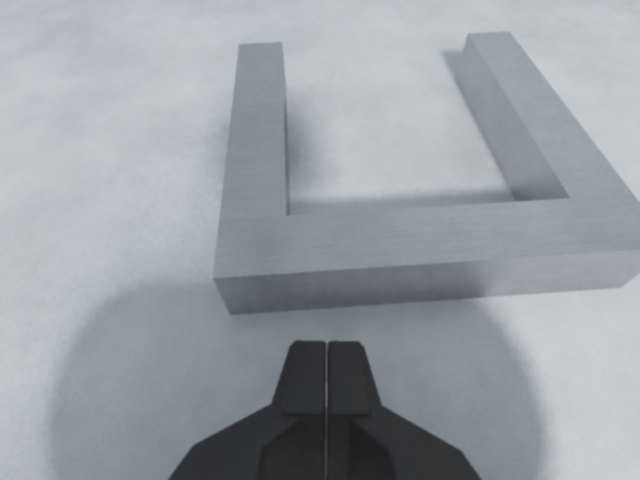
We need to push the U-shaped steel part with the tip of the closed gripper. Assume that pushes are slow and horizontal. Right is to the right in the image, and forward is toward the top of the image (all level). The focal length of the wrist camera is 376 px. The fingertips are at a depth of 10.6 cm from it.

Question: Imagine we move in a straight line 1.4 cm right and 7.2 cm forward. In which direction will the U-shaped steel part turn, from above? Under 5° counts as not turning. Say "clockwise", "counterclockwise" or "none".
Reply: clockwise
